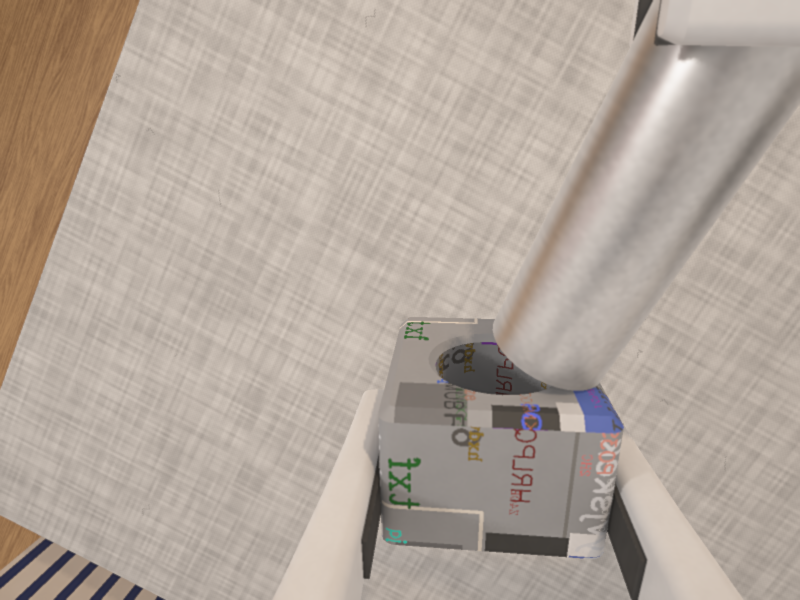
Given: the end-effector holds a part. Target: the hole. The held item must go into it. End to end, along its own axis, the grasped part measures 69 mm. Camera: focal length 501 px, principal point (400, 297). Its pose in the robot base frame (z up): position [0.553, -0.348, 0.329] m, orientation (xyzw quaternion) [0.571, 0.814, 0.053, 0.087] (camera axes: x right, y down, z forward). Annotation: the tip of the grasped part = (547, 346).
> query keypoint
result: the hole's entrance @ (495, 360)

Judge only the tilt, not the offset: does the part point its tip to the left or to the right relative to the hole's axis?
left

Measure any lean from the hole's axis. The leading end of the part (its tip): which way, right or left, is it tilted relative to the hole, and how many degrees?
Left, 20°

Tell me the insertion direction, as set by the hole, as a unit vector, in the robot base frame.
[0.93, 0.33, -0.15]

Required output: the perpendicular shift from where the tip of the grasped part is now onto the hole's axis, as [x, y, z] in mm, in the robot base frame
[2.4, -8.2, -2.7]

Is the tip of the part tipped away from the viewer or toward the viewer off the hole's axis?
away

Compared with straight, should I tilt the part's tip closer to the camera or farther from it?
Closer to the camera.

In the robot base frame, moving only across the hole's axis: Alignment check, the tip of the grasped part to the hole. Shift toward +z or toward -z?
-z

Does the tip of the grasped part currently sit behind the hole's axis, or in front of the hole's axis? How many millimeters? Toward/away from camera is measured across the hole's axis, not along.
in front, 1.2 mm

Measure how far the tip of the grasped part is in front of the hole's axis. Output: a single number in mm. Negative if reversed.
1.2

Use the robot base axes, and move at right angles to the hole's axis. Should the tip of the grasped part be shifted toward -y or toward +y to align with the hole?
-y
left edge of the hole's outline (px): (436, 354)
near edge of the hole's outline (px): (490, 390)
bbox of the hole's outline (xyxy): [436, 336, 558, 391]
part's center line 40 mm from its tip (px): (682, 122)
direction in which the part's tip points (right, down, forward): [-0.27, 0.78, 0.56]
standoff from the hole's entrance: 4.4 mm
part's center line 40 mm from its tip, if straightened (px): (572, 100)
